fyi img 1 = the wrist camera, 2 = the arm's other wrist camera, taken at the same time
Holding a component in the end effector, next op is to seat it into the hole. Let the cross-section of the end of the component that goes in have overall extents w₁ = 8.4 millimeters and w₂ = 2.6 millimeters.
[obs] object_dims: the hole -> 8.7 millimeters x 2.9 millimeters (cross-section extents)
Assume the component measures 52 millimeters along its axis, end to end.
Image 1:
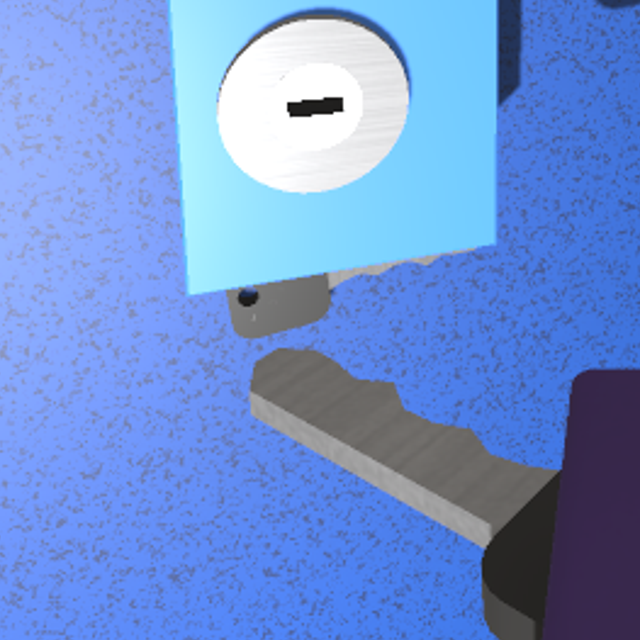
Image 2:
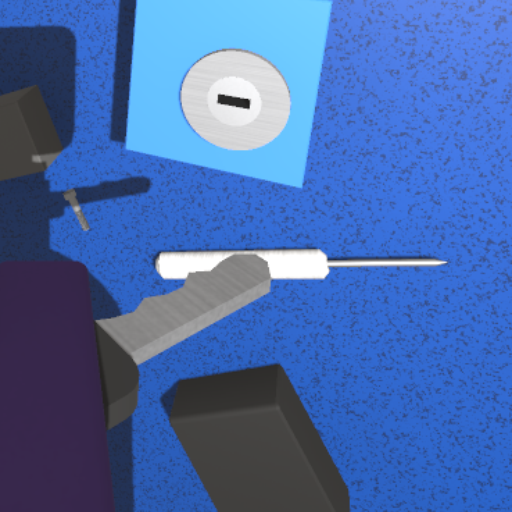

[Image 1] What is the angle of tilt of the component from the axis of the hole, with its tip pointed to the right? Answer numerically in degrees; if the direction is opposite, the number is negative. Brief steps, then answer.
Tip at (267, 367)
30 mm back along its center line: (509, 495)
If it were straight, that would be at (299, 607)
The difference has a component of 234.0 px to the right
At about 14.15 px/mm, that's 234.0 / 14.15 = 16.5 mm
Its tail end leans asin(16.5 / 30) = 33° that way, so its tip points to the left
Answer: -33

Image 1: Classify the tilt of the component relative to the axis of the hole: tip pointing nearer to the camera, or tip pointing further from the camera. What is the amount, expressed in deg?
nearer, 6°

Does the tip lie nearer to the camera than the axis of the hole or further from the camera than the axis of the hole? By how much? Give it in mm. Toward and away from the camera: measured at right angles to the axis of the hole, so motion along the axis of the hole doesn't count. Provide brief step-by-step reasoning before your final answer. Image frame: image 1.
Image 1: tip at (267, 367), hole at (316, 107)
Image 2: tip at (260, 264), hole at (233, 101)
Let g be the gap along the axis, d the offset away from image 1's camera, and s the offset to the right in image 1
s ≈ -12.0 mm
In image 1 it looks 21.9 mm out along the axis: 0.37 g + 0.93 d + 0.08 s = 21.9
In image 2 it looks 24.4 mm out along the axis: 0.37 g - 0.88 d + 0.31 s = 24.4
Solving: g = 69.1 mm, d = -2.9 mm
Answer: nearer, 2.9 mm

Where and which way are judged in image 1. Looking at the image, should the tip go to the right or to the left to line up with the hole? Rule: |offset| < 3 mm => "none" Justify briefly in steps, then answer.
Tip at (267, 367), hole at (316, 107)
Gap along the axis ≈ 69.4 mm
Pushed straight in, it lands at (232, 111)
Its miss has a component of 82.3 px to the left
Scale that way ≈ 6.87 px/mm
Offset = 82.3 / 6.87 = 12.0 mm
Answer: right

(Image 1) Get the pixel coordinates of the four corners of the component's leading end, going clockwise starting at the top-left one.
(254, 362), (276, 348), (279, 372), (257, 386)

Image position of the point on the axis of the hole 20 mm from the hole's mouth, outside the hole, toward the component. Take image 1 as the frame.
(332, 156)

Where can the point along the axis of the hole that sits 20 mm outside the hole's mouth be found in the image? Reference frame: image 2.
(224, 129)

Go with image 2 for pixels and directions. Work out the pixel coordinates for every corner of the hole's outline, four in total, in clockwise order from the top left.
(218, 93), (250, 99), (249, 109), (217, 103)

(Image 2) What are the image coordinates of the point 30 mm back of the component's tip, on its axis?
(123, 335)

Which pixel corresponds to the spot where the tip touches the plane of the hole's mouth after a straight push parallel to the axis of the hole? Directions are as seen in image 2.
(280, 112)

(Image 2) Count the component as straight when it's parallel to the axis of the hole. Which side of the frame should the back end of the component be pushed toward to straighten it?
Right

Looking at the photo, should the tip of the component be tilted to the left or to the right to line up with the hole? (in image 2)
To the left.
